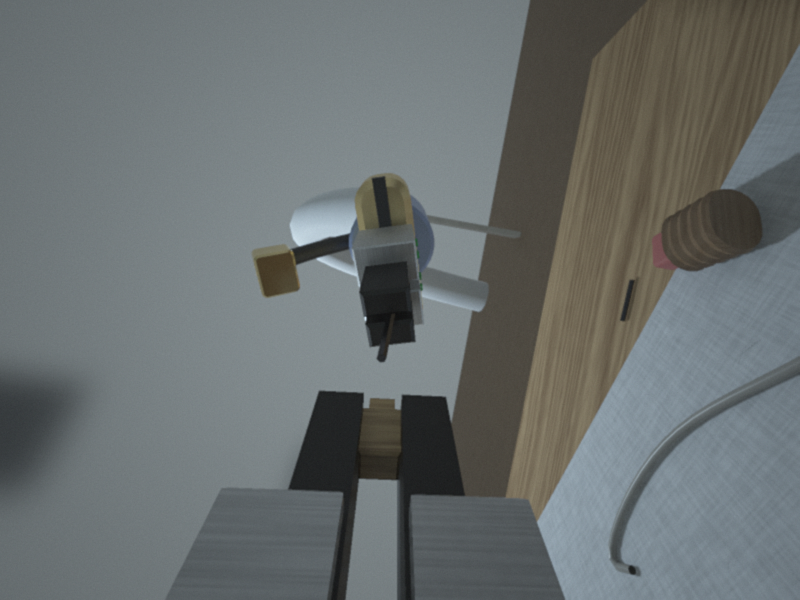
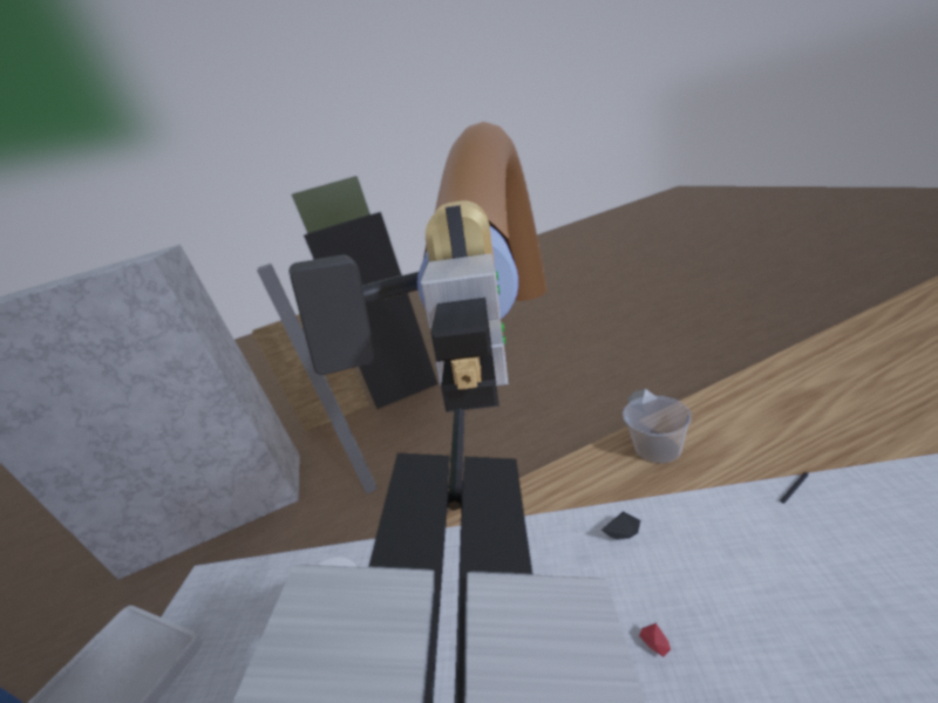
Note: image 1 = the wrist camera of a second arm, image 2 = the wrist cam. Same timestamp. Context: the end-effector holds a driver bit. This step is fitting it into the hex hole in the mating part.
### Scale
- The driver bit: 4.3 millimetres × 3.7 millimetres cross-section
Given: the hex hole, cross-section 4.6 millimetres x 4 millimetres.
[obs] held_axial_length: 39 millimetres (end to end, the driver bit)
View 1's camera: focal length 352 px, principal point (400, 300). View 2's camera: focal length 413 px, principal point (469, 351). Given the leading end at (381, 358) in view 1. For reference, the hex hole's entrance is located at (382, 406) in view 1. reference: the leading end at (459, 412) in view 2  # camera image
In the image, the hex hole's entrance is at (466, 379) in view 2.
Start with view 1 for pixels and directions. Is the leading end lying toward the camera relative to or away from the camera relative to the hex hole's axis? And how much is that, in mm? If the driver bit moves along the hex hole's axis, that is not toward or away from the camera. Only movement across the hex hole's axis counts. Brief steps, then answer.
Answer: View 1: leading end at (381, 358), hex hole at (382, 406)
View 2: leading end at (459, 412), hex hole at (466, 379)
Let g be the gap along the axis, d the offset away from view 1's camera, and s the offset to the right in view 1
s ≈ -1.4 mm
In view 1 it looks 18.0 mm out along the axis: 0.66 g - 0.75 d - 0.01 s = 18.0
In view 2 it looks -2.2 mm across the axis (right is positive): 0.99 d + 0.16 s = -2.2
Solving: g = 25.0 mm, d = -2.0 mm
=> 2.0 mm toward

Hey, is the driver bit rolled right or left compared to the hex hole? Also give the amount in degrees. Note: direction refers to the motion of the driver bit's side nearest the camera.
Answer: 13° left

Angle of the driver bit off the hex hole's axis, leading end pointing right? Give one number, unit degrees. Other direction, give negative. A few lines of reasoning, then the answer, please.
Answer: Leading end at (381, 358)
30 mm back along its center line: (389, 322)
If it were straight, that would be at (383, 323)
The difference has a component of 5.2 px right
At about 2.12 px/mm, that's 5.2 / 2.12 = 2.5 mm
Its rear end leans asin(2.5 / 30) = 5° that way, so its leading end points left
=> -5

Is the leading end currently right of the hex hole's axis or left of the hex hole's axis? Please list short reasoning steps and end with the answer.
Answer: Leading end at (381, 358), hex hole at (382, 406)
Gap along the axis ≈ 25.1 mm
Pushed straight in, it lands at (378, 401)
Its miss has a component of 4.2 px left
Scale that way ≈ 3.03 px/mm
Offset = 4.2 / 3.03 = 1.4 mm
=> left
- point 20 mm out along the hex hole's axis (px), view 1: (384, 370)
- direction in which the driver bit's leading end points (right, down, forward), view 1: [-0.07, 0.42, -0.90]
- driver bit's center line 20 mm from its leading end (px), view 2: (456, 454)
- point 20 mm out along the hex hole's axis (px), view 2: (465, 407)
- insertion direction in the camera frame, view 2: [0.00, -0.42, 0.91]
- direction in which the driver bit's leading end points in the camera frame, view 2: [0.01, -0.50, 0.87]
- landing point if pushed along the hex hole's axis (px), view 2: (460, 377)
